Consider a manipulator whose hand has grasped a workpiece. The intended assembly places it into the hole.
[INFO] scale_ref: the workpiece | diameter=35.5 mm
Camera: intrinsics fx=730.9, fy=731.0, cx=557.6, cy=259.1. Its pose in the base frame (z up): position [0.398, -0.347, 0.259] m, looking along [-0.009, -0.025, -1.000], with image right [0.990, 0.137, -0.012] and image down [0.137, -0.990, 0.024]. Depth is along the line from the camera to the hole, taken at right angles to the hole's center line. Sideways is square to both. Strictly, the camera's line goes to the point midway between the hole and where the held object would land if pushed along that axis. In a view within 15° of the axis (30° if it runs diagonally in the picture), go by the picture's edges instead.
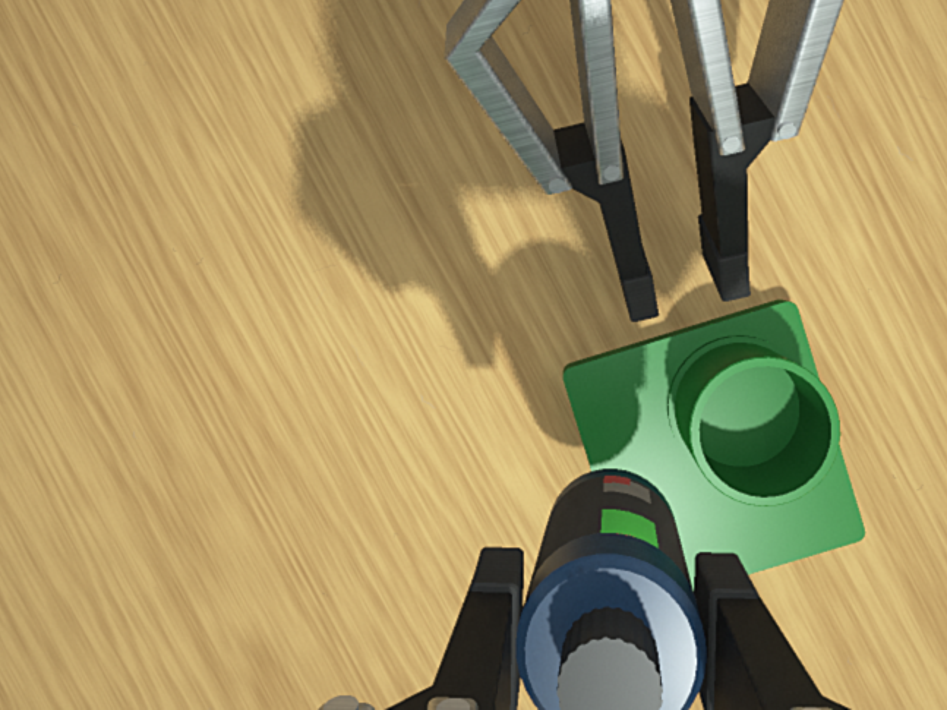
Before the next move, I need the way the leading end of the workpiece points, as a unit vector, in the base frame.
[0.07, -0.05, -1.00]

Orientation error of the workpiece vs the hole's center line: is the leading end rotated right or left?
Right

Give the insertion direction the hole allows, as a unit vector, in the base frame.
[0.00, 0.00, -1.00]

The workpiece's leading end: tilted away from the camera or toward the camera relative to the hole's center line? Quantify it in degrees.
Away, 5°

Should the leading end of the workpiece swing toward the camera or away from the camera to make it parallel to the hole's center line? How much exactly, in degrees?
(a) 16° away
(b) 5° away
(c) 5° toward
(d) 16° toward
c

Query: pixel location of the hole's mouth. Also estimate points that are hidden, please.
[765, 432]

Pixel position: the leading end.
[611, 531]

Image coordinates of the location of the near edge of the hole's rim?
[735, 373]

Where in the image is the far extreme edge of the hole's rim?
[795, 490]

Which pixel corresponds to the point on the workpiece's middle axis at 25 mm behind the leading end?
[611, 565]

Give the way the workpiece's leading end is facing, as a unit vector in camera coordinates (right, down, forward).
[0.08, 0.04, 1.00]

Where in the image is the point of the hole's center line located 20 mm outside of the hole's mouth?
[785, 451]

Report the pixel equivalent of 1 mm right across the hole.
3.4

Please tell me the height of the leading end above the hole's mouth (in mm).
14.6 mm

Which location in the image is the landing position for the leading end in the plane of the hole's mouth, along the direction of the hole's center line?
[608, 511]

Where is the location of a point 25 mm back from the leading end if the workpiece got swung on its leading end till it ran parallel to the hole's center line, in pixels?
[618, 572]
